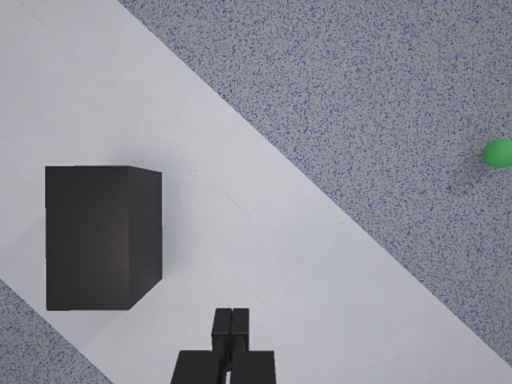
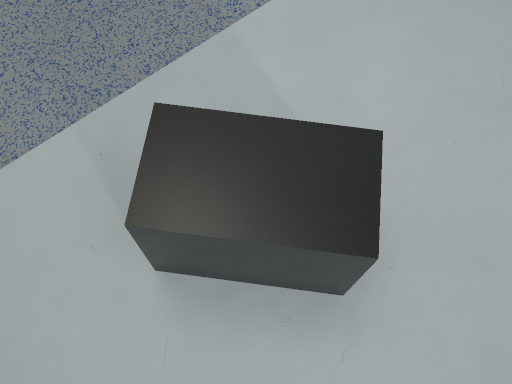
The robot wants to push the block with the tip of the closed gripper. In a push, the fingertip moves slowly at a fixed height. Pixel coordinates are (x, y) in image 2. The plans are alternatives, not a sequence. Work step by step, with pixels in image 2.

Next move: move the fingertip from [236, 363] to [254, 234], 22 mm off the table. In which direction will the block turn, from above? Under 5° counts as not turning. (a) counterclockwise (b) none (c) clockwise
Center of mass: [257, 207]
The line of the push goes through the center of mass.
That leaves almost no lever to turn it.
Answer: b

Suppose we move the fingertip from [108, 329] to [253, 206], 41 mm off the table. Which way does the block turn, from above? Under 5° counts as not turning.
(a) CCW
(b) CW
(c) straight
Center of mass: [257, 207]
Looking along the push, its line passes 1 mm left of the center of mass.
The fingertip meets that side 40° from head-on, so it slides along it, and the force ends up left of the center of mass.
That turns it clockwise.
Answer: b

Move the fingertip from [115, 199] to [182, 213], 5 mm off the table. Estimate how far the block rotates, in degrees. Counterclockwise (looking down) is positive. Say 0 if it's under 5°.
Center of mass: [257, 207]
Looking along the push, its line passes 1 mm right of the center of mass.
That leaves almost no lever to turn it.
Answer: 0
